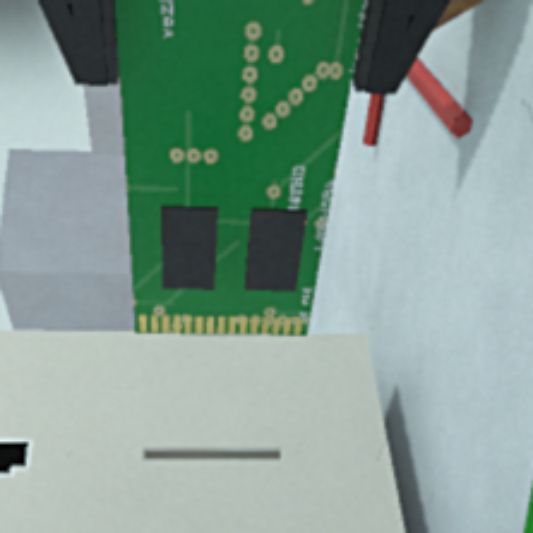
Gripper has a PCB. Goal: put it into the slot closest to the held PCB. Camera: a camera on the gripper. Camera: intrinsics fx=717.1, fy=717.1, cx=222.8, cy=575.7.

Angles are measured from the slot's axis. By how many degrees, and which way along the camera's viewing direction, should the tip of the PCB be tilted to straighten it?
5.0° away from the camera
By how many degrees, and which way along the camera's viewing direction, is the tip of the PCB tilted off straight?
5.0° toward the camera
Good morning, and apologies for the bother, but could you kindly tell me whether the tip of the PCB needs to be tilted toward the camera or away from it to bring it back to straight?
Away
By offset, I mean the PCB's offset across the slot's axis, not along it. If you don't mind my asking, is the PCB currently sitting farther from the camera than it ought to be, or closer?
closer
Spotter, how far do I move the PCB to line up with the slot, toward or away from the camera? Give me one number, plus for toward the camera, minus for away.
-6.5 mm
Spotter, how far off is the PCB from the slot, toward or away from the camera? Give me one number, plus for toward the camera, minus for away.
+6.5 mm
